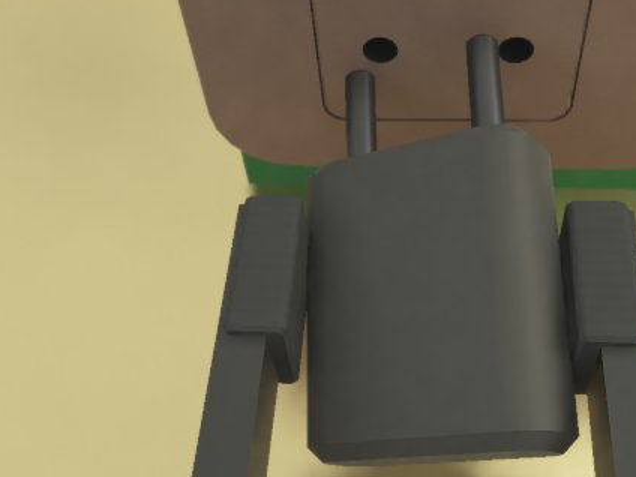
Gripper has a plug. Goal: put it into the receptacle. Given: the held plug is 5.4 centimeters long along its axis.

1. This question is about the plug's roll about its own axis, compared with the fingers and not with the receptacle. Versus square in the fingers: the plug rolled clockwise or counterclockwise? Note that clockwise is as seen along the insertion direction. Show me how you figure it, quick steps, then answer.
Across its tip, its midline runs from [347, 78] to [495, 36]
Square in the fingers, that would run from [336, 62] to [501, 53]
So it's rolled about 26° counterclockwise
Final answer: Counterclockwise

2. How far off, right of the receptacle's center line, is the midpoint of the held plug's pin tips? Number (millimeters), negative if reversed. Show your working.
Tip at [418, 58], receptacle at [447, 50]
Gap along the axis ≈ 1.4 mm
Pushed straight in, it lands at [418, 51]
Its miss has a component of 28.8 px left
Scale that way ≈ 7.1 px/mm
Offset = 28.8 / 7.1 = 4.1 mm
Final answer: -4.1

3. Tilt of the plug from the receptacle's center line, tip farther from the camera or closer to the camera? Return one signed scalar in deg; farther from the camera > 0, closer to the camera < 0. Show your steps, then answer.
If it were straight, the plug would be seen about 44° from end-on
It's seen about 62° from end-on
Its tail end leans 62 - 44 = 18° farther from the camera, so its tip points closer to the camera
Final answer: -18

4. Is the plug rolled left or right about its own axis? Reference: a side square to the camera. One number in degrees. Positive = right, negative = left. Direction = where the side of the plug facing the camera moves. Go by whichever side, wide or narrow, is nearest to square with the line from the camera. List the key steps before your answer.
Across its tip, its midline runs from [347, 78] to [495, 36]
Square to the camera, that would run from [336, 63] to [501, 53]
So it's rolled about 25° left
Final answer: -25

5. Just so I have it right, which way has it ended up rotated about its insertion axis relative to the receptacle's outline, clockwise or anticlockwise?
Anticlockwise

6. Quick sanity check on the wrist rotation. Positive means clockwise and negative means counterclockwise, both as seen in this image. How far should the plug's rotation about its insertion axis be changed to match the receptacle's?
26°

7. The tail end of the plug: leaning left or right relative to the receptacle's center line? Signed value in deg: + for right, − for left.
4

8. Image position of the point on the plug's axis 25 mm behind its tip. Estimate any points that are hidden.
[427, 227]

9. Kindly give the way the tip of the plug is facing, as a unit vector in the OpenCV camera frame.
[-0.02, -0.93, 0.36]
